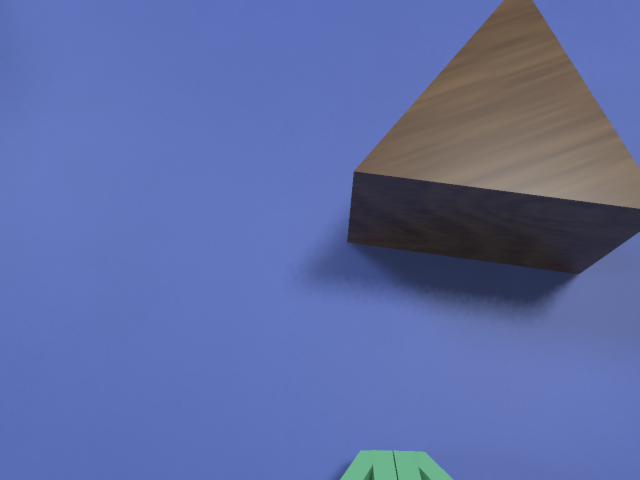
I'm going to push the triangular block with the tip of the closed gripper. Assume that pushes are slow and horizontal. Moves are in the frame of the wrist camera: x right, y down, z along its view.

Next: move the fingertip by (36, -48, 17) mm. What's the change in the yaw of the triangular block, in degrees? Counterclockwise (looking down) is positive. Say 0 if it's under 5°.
49

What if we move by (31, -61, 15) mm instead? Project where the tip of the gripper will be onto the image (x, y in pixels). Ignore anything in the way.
(555, 89)
